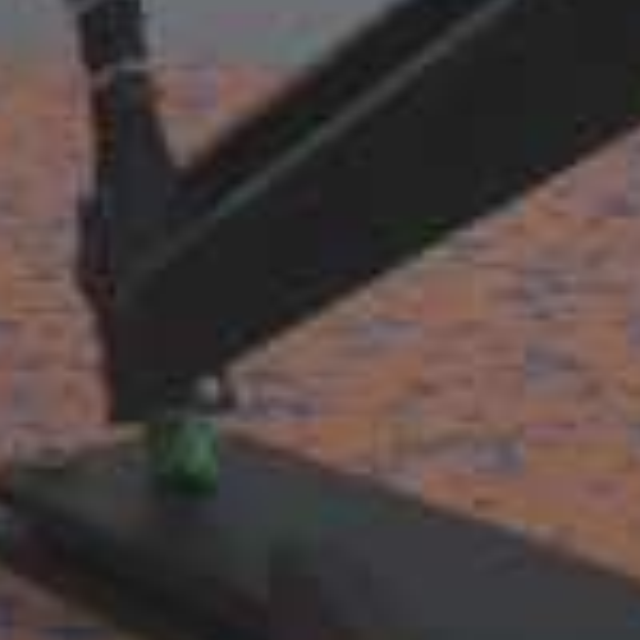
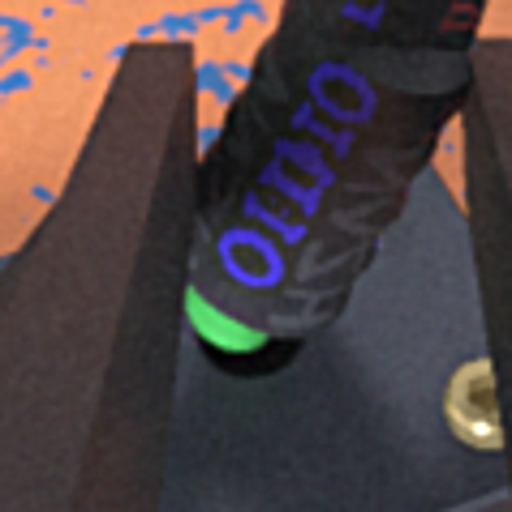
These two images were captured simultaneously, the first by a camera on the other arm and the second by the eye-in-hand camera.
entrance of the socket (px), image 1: (180,487)
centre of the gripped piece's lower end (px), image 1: (182,474)
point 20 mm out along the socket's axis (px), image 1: (176,267)
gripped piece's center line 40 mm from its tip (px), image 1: (112,48)
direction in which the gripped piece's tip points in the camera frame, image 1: [0.12, 0.94, -0.33]
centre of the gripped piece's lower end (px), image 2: (227,313)
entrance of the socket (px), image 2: (251,331)
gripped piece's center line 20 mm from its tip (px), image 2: (353,87)
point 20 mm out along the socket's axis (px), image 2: (242,105)
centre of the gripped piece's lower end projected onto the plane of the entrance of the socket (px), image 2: (228,330)
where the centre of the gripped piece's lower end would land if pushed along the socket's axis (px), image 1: (183,492)
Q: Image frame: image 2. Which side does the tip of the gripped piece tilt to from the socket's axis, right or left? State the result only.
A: left
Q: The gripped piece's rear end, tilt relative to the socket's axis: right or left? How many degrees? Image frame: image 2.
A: right, 23.5°
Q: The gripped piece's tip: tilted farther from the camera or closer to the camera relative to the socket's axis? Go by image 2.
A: closer
